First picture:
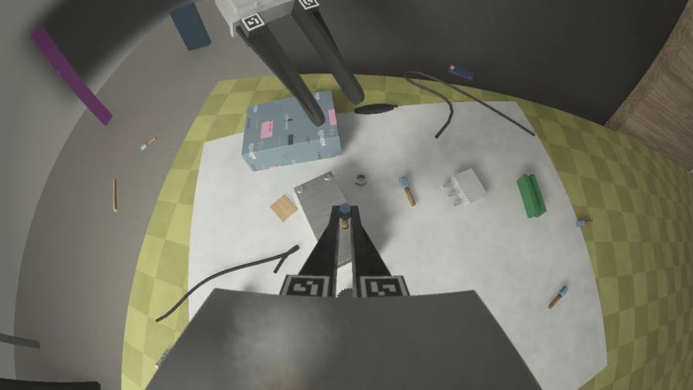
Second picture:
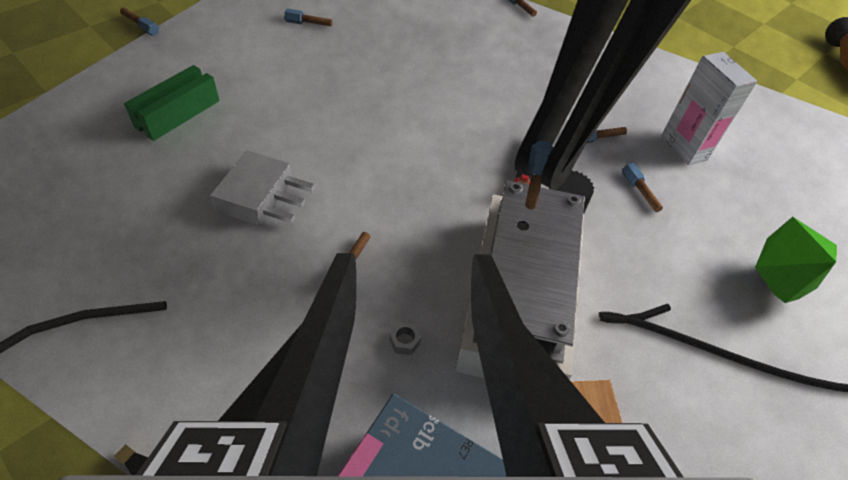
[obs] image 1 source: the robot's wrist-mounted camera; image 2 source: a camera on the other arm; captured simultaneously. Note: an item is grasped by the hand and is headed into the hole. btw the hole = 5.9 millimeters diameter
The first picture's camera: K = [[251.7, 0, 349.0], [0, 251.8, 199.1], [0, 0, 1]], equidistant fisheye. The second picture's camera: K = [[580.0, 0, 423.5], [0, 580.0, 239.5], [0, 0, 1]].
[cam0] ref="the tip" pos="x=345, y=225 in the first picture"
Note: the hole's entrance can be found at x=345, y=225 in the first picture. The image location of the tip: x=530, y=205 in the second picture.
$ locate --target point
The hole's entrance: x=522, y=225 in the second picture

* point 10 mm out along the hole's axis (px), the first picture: x=344, y=221
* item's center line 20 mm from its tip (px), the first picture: x=345, y=216
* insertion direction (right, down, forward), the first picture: [0.05, 0.43, 0.90]
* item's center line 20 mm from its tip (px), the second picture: x=537, y=172
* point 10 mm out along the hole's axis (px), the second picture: x=527, y=211
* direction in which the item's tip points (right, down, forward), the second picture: [-0.01, 0.65, 0.76]
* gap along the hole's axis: 11.1 mm
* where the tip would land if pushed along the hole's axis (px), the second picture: x=525, y=220
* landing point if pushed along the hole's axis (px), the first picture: x=345, y=229
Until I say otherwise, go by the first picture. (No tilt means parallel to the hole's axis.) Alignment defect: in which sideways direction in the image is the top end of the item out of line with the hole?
Right
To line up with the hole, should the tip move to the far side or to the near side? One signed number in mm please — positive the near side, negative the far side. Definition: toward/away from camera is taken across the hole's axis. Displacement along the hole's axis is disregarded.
-3.3
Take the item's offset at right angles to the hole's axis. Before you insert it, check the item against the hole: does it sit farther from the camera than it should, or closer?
Closer
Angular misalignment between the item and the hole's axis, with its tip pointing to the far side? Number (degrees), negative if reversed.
1.1
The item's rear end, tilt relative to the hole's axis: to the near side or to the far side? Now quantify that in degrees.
1.1 degrees to the near side
